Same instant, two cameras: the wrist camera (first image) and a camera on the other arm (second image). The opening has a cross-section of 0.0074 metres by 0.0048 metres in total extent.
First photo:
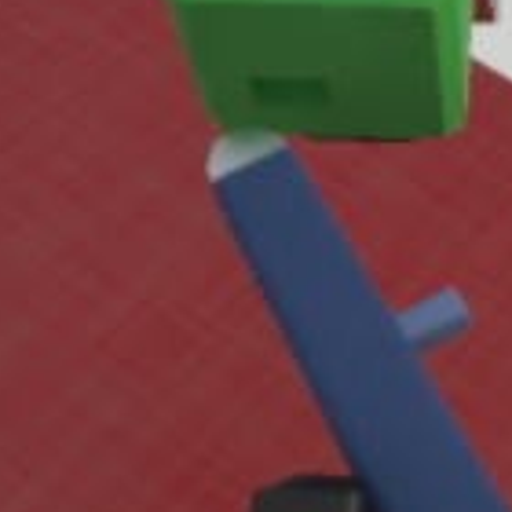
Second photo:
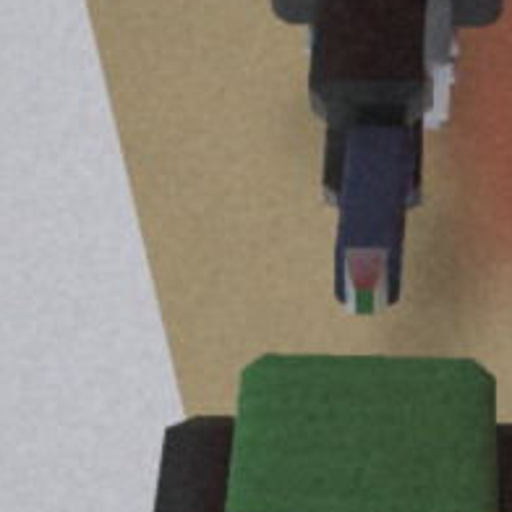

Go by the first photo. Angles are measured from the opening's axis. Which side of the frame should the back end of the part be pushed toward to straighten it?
Left
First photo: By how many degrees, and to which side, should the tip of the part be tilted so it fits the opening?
30° to the right
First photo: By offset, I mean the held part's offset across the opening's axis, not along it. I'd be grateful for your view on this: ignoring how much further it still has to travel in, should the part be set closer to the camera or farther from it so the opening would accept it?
farther
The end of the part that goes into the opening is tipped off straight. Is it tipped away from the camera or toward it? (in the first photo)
away
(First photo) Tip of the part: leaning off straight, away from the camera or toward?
Away
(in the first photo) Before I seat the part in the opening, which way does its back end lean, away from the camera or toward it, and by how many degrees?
Toward the camera, by 8 degrees.
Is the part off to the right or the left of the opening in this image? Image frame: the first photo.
The left
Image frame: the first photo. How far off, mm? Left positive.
4.5 mm
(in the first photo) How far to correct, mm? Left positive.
-4.5 mm
